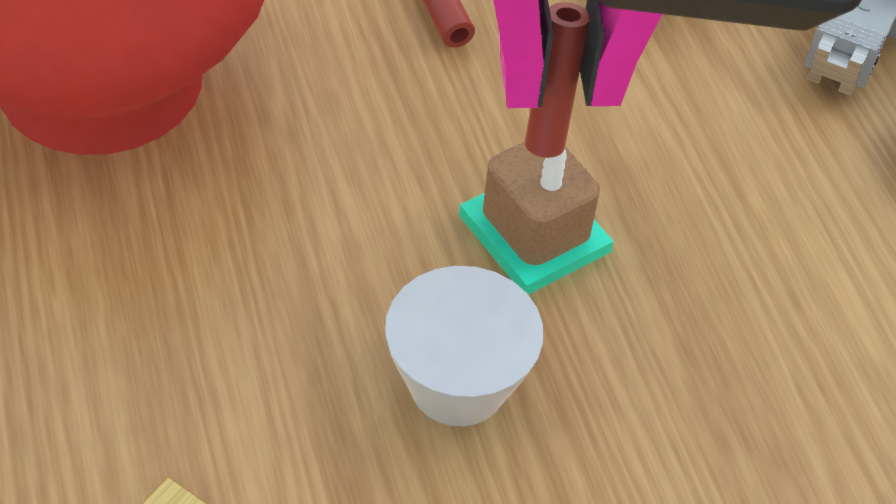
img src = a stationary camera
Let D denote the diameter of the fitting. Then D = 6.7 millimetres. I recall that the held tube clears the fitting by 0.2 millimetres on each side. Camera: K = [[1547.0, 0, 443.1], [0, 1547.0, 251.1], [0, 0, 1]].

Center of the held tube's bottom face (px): (544, 145)
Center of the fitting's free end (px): (556, 148)
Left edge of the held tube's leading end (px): (524, 142)
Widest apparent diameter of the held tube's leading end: 41 px
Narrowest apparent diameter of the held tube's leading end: 25 px
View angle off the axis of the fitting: 41.9°
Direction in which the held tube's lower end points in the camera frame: [-0.10, 0.73, 0.67]
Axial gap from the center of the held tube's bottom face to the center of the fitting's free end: 1 mm
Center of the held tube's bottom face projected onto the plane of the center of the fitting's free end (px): (544, 148)
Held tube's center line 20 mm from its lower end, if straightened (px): (551, 99)
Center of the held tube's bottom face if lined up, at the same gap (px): (557, 145)
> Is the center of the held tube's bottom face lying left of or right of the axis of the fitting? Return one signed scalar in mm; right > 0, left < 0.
-4
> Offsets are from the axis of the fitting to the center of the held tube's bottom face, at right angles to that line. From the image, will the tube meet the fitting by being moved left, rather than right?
No
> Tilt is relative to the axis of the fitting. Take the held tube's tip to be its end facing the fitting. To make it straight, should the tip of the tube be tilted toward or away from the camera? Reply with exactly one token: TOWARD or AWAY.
AWAY
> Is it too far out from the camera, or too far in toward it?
Too far in toward the camera, 1 mm.
